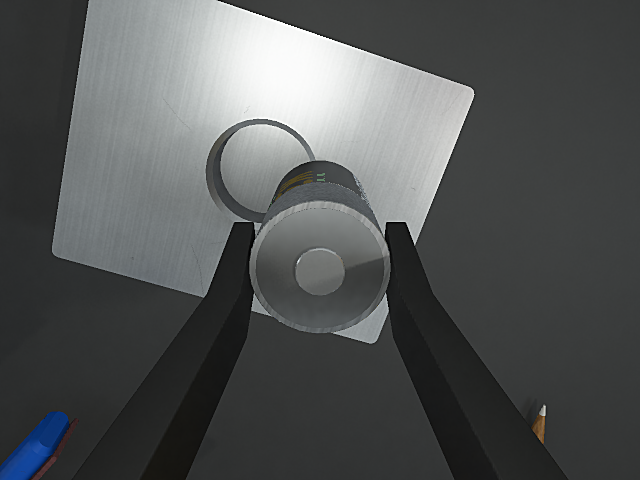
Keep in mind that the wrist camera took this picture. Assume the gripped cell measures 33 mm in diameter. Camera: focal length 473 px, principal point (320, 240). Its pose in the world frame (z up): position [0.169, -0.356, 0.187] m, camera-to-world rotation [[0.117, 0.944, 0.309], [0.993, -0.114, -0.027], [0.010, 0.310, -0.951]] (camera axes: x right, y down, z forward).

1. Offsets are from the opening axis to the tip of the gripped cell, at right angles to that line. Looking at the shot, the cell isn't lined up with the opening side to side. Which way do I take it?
Left
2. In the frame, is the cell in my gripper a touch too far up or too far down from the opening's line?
down
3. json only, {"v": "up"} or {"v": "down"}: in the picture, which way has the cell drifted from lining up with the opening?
{"v": "down"}
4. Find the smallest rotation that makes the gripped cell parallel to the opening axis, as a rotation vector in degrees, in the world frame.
[-1, 0, 0]
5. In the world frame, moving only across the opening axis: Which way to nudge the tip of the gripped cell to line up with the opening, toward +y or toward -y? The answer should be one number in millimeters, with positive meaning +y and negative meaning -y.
-18.7
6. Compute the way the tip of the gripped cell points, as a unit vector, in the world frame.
[0.00, 0.01, -1.00]
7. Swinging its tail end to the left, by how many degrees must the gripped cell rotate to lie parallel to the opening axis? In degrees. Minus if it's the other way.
-1
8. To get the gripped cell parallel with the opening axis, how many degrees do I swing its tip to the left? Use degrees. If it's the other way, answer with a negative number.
+1
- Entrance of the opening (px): (262, 176)
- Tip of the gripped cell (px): (320, 207)
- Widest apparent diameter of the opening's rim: 102 px
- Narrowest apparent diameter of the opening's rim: 98 px
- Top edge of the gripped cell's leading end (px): (320, 160)
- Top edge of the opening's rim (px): (260, 124)
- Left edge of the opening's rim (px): (211, 176)
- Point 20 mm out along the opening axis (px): (255, 188)
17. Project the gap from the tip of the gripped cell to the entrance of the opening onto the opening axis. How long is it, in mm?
Can't tell exactly from nearly end-on: about 0 to 13 mm. A look from the side would help.
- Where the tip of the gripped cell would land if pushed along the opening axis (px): (319, 206)
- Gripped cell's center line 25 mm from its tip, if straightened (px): (320, 227)
